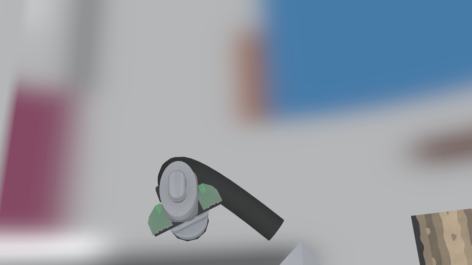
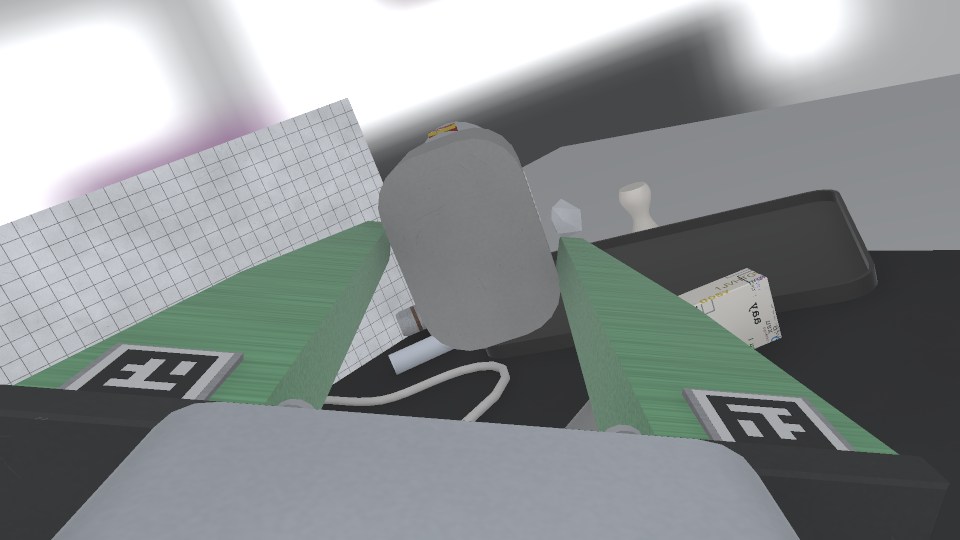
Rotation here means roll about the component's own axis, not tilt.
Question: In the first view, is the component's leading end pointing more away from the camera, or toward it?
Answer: toward
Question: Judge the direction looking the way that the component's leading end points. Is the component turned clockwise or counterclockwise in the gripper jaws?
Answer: counterclockwise
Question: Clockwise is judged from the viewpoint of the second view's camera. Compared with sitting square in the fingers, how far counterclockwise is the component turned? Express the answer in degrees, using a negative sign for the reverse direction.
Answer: 24.6
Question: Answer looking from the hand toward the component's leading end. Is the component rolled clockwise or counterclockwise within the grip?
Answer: counterclockwise
